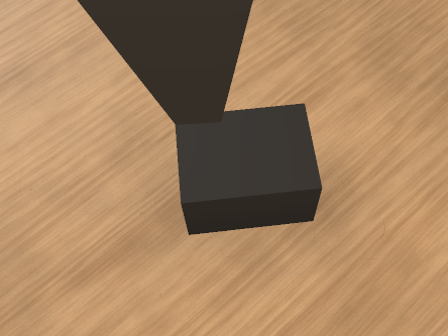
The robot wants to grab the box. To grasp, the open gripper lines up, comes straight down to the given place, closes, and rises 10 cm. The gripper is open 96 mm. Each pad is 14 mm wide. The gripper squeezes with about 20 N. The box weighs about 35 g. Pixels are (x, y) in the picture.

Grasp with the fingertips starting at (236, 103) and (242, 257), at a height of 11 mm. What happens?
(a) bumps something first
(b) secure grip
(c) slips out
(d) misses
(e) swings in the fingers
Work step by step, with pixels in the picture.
Way in: clear.
The fingers overlap it by 29 mm from their tips.
Width at the pads: 50 mm
Once gripped, the pads press on it head-on.
Weight: about 35 g
Center of mass: (245, 170), 4 mm horizontally from the middle of where it's gripped
The pads can hold that.
Answer: b
